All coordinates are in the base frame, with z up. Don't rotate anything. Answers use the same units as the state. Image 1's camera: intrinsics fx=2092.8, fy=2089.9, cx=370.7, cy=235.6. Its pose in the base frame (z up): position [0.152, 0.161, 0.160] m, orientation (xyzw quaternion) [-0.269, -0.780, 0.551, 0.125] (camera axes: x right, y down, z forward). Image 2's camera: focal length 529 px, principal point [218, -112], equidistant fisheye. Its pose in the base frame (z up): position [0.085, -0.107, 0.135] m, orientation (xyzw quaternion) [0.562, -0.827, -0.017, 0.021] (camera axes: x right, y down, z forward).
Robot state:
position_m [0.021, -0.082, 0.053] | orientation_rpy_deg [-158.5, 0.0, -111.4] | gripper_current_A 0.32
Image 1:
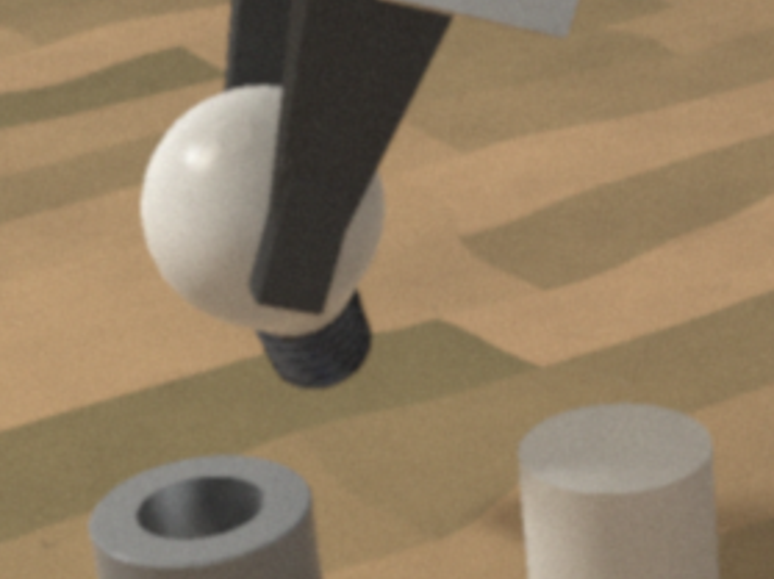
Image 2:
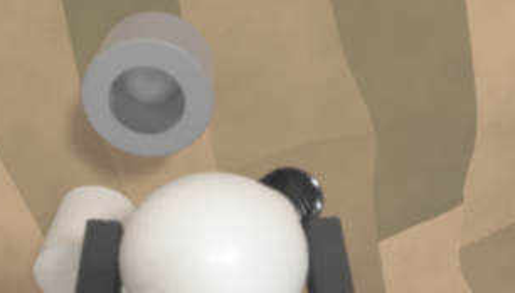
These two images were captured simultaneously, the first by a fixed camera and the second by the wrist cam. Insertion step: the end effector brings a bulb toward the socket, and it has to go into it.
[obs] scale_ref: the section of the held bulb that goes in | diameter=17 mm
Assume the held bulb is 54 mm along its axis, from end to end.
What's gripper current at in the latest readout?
0.32 A
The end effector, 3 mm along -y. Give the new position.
[0.021, -0.085, 0.053]
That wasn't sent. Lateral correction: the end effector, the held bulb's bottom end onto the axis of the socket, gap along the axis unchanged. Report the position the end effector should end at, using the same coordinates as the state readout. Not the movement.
[0.056, -0.059, 0.053]
